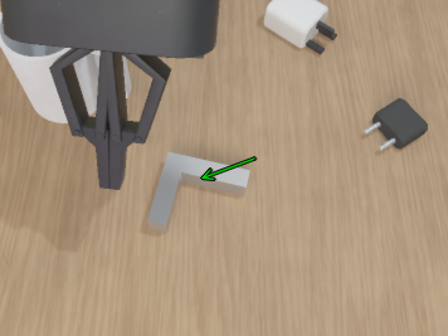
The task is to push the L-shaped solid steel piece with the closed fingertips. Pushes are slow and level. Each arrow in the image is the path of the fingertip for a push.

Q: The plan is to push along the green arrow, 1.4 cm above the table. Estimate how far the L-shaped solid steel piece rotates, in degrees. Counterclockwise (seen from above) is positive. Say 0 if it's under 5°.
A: -16
